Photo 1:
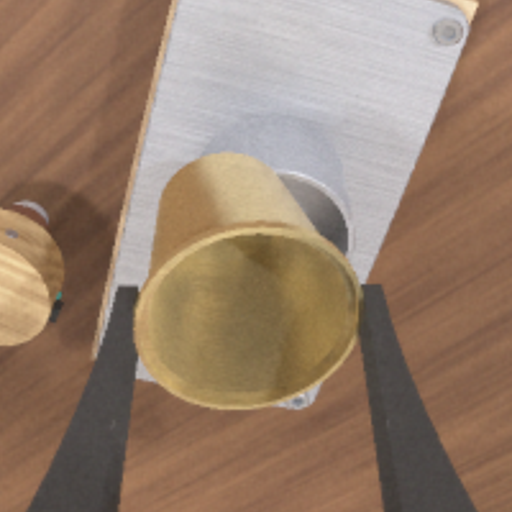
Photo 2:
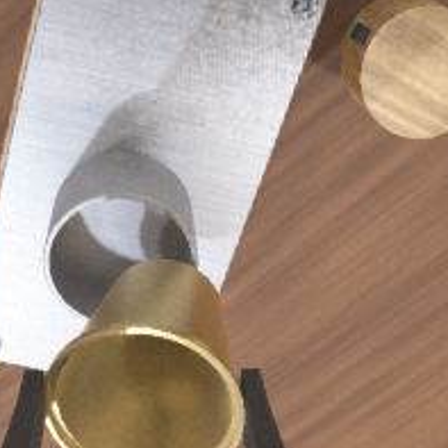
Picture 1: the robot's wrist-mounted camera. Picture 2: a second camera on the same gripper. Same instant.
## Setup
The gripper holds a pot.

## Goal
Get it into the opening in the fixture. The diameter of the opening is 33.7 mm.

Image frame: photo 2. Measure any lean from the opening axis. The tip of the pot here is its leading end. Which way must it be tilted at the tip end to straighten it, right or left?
left

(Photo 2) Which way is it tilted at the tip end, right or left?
right

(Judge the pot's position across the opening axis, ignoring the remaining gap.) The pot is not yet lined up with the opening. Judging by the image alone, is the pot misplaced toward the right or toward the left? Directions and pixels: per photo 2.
Toward the right

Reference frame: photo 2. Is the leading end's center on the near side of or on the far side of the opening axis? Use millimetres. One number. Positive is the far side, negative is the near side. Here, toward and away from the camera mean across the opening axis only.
11

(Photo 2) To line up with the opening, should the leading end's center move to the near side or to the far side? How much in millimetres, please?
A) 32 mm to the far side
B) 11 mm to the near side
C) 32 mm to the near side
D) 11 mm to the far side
B
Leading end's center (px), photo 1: (222, 210)
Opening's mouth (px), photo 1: (272, 243)
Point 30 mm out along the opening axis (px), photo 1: (275, 330)
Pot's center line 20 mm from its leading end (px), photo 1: (236, 264)
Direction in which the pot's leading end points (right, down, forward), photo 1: [-0.16, -0.58, 0.80]
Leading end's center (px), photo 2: (165, 309)
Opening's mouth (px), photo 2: (120, 264)
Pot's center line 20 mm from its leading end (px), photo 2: (154, 358)
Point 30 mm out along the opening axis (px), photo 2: (117, 337)
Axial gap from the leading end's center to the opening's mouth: 3 mm
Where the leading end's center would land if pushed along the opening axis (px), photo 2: (164, 302)
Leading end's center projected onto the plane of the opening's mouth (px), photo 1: (223, 202)

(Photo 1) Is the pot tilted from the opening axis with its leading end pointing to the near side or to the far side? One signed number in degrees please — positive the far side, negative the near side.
0.1
